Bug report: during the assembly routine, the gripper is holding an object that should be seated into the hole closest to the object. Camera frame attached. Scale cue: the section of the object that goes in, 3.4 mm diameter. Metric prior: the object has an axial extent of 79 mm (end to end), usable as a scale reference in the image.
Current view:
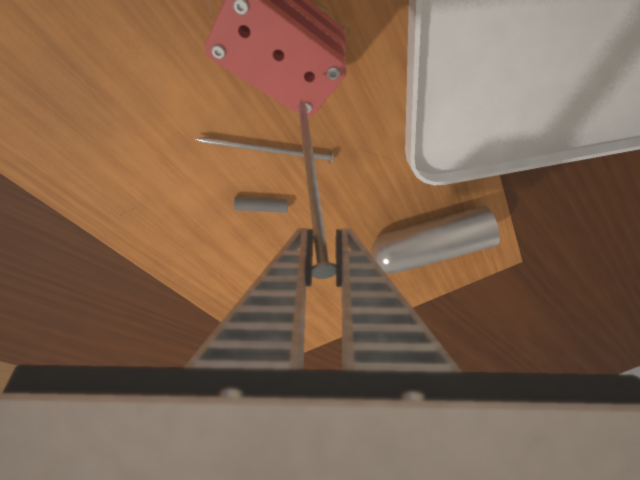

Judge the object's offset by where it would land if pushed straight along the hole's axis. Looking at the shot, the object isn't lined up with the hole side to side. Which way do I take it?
Right

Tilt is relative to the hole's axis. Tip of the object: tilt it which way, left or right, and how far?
8° to the right

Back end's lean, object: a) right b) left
a

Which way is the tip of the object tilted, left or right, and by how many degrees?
Left, 8 degrees

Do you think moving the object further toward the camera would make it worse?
No
